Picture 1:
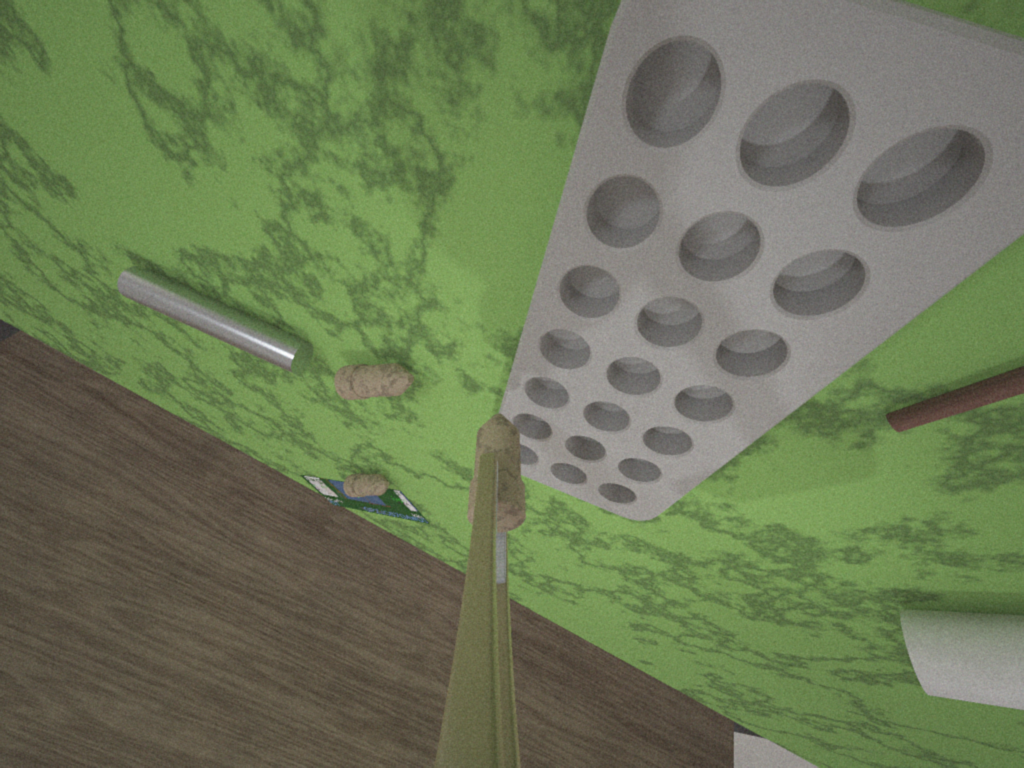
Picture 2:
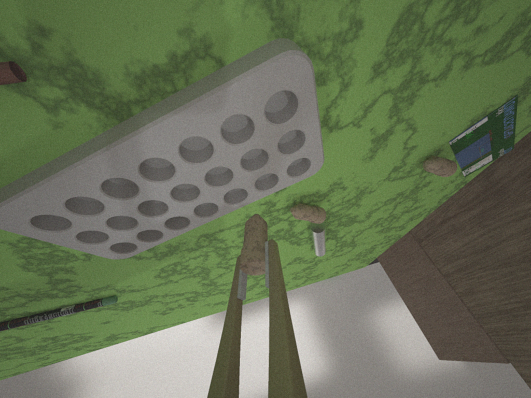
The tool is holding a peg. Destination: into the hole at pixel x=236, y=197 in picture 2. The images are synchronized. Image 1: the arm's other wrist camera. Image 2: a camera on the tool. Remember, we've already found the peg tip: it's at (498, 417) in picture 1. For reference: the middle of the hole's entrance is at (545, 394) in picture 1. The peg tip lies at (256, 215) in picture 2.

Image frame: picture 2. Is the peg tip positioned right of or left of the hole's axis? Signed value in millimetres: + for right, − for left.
+9.8

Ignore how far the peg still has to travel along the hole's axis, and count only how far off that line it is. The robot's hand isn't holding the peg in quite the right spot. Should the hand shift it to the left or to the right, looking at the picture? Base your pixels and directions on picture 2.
It should shift it to the left.

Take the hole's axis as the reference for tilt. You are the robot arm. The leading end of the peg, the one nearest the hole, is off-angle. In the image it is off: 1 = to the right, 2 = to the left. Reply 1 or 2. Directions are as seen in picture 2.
1

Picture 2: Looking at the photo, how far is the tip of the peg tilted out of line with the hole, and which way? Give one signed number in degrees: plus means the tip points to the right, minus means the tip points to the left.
14°

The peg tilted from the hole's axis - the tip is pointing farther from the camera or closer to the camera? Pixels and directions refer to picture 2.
farther

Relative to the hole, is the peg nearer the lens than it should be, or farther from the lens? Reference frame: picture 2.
Farther
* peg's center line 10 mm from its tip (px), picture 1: (498, 437)
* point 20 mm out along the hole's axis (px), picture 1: (529, 436)
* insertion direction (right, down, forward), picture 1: [0.33, -0.72, 0.61]
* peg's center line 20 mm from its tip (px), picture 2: (255, 238)
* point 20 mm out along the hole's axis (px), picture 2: (242, 221)
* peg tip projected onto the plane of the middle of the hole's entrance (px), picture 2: (252, 201)
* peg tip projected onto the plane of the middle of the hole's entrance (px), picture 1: (510, 393)
